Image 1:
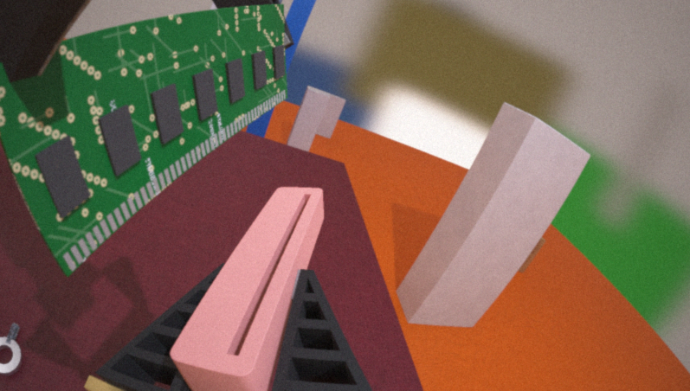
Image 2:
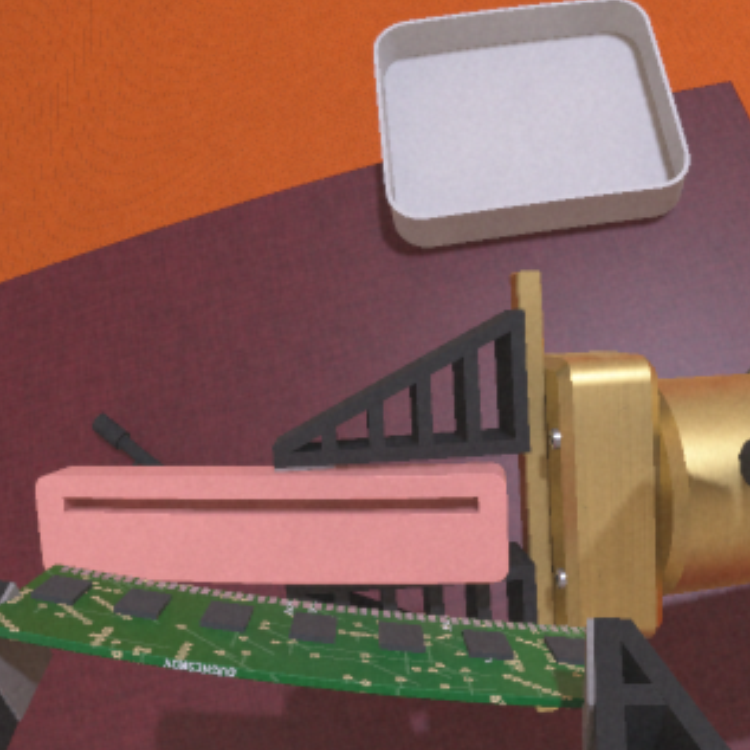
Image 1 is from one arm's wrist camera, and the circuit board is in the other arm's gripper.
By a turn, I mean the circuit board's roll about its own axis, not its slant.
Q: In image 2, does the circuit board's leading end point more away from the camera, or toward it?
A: Away

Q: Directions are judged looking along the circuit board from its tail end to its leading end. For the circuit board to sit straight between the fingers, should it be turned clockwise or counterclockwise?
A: Counterclockwise

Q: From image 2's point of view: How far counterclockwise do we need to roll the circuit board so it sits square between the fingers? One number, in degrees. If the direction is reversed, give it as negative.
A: 7
